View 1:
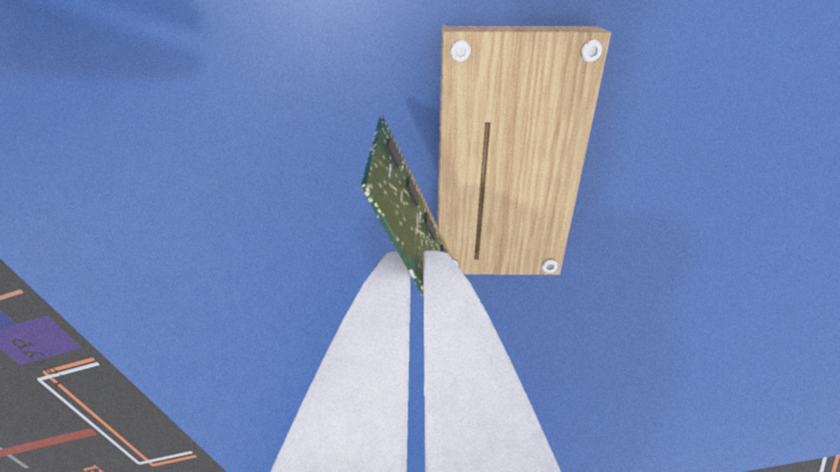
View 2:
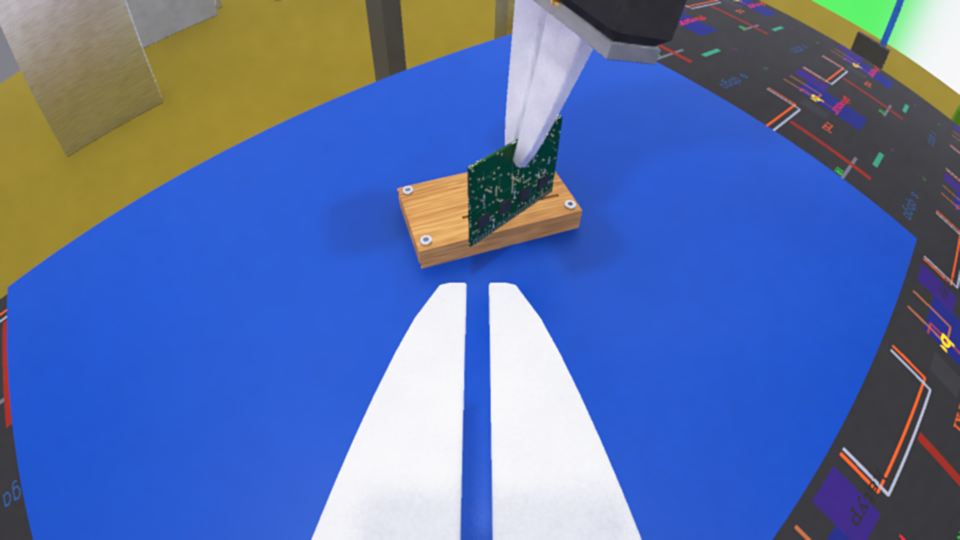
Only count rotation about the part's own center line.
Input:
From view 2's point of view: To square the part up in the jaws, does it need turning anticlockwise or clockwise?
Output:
Clockwise
